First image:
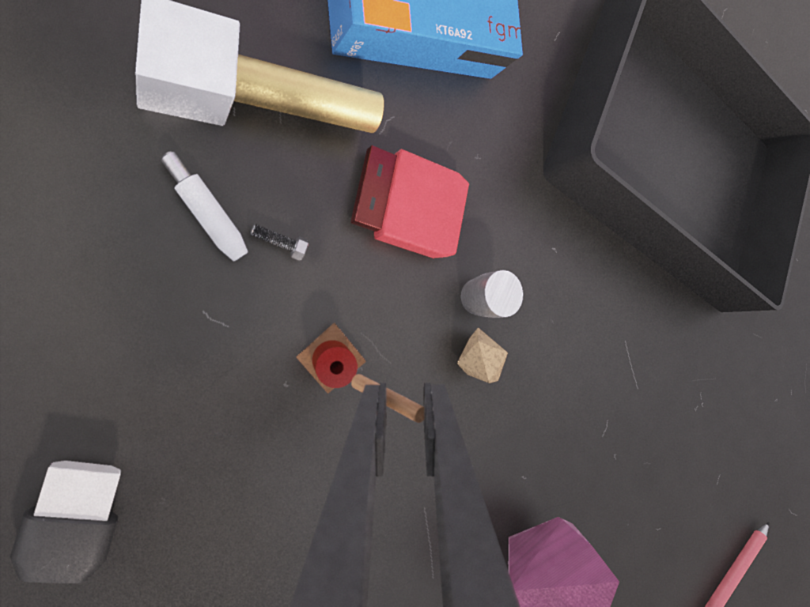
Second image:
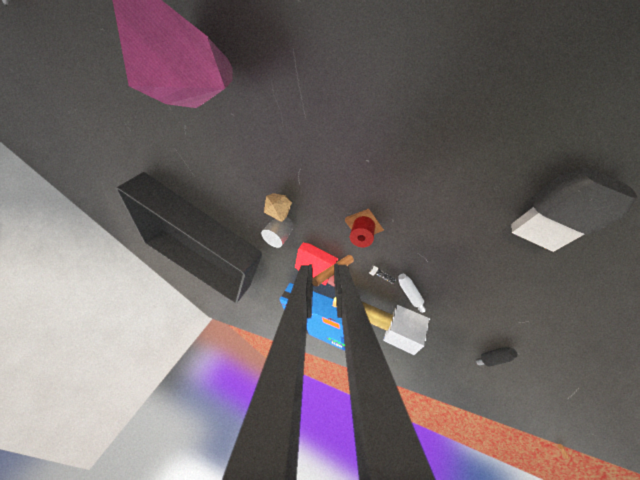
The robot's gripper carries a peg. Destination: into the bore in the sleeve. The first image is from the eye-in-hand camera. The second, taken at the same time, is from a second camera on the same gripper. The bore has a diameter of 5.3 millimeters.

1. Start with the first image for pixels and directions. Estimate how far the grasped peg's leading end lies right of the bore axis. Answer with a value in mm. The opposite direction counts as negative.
4.0
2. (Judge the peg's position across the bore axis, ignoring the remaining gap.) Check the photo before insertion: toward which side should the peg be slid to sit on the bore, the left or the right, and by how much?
The left, 4.0 mm
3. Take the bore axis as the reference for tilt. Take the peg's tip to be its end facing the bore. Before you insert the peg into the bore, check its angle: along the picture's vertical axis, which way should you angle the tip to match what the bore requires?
Down
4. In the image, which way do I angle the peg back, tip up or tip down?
Tip down
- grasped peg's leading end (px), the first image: (357, 381)
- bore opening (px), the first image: (336, 367)
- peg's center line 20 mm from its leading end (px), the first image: (397, 402)
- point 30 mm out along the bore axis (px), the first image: (349, 389)
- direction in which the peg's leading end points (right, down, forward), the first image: [-0.68, -0.22, 0.70]
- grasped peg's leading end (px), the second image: (350, 258)
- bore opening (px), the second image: (361, 238)
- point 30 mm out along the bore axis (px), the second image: (354, 270)
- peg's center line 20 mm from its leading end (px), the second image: (327, 273)
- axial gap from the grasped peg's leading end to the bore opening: 21.3 mm
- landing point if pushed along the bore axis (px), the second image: (355, 237)
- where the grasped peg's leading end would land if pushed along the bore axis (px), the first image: (347, 366)
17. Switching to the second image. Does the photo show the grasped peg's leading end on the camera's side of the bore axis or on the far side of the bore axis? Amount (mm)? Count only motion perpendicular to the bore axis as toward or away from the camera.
0.4 mm to the far side
